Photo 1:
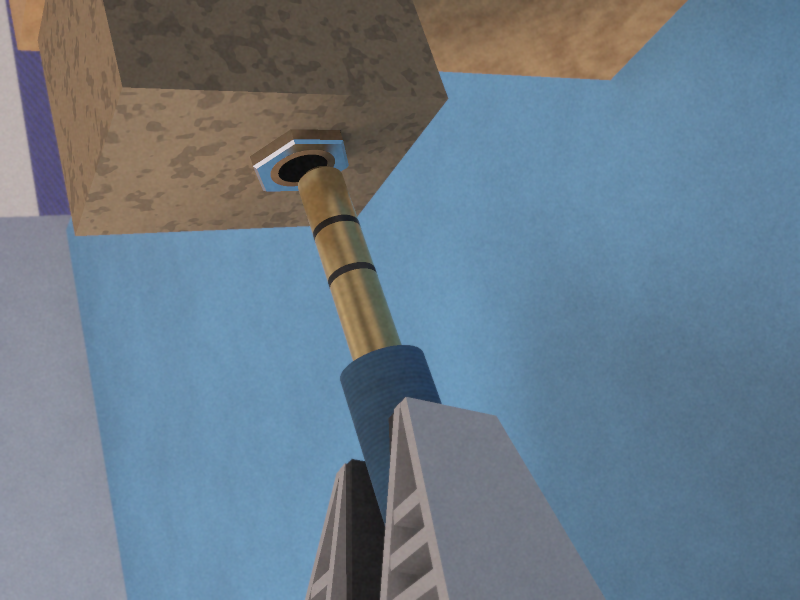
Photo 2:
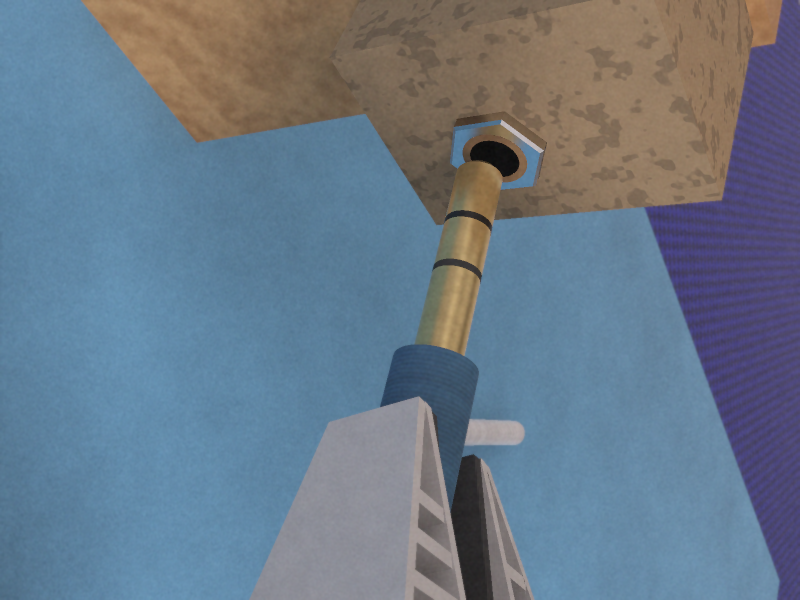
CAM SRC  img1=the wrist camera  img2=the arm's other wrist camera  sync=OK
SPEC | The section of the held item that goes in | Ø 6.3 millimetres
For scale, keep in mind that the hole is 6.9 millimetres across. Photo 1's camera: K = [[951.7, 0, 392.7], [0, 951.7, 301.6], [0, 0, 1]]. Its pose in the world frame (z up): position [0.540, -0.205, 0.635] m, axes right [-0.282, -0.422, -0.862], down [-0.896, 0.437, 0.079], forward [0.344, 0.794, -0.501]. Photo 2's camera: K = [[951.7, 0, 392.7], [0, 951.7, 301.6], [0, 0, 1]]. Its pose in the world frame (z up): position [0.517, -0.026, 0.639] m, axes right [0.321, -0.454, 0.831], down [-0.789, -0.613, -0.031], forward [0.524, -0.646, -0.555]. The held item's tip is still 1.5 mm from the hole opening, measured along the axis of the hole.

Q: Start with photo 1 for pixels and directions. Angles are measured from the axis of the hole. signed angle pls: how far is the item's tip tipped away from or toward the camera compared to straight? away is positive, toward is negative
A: +7.4°
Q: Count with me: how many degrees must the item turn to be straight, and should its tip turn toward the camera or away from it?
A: 7.4 degrees, toward the camera.
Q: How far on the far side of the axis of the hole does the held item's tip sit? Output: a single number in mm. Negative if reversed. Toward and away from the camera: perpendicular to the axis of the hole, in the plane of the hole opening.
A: 0.6
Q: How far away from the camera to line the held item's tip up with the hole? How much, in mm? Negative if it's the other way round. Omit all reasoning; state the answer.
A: -0.6
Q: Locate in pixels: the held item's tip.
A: [318, 176]
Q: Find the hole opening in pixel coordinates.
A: [302, 168]
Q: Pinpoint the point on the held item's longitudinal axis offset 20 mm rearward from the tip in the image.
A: [359, 298]
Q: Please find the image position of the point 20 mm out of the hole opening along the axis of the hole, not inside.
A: [341, 299]
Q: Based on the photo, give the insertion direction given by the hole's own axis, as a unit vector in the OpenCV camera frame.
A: [-0.28, -0.90, 0.34]
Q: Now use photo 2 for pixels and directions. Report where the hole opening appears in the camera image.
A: [494, 159]
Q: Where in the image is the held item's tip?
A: [480, 170]
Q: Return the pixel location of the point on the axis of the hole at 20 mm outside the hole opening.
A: [452, 272]
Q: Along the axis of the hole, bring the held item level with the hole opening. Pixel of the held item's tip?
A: [483, 162]
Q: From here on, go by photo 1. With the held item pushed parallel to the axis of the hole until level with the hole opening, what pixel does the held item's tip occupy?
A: [315, 166]
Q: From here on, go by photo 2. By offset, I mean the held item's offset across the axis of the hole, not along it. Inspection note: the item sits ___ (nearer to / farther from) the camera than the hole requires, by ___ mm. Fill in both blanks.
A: Farther from, 1.4 mm
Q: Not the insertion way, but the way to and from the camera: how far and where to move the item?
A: 1.4 mm closer to the camera
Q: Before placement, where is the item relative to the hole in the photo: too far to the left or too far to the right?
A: It's too far to the left.
